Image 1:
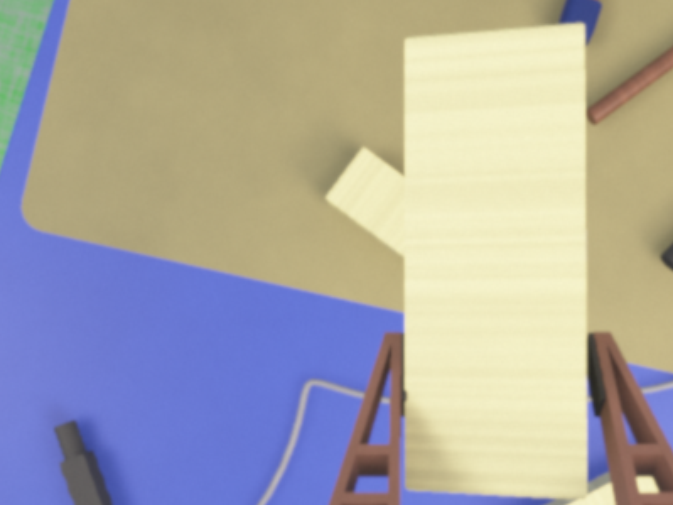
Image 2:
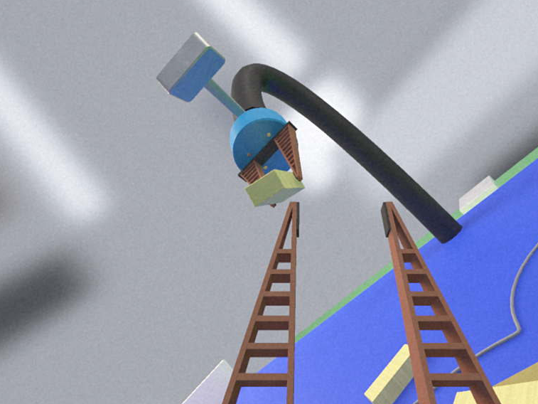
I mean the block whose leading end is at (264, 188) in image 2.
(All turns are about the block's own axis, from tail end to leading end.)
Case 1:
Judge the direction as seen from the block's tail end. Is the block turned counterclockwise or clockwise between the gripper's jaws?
counterclockwise
